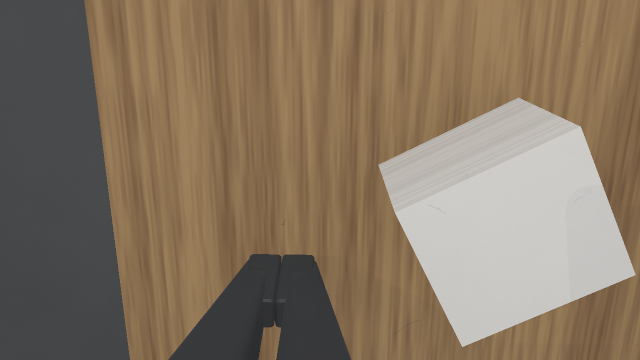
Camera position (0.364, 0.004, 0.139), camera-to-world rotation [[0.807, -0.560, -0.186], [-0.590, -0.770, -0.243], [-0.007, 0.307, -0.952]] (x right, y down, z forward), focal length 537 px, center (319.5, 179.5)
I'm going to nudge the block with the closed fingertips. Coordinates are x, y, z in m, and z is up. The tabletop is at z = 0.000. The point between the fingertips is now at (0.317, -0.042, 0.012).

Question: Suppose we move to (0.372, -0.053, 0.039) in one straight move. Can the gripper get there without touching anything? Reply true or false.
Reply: false

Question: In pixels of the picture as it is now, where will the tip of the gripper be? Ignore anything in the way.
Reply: (522, 224)
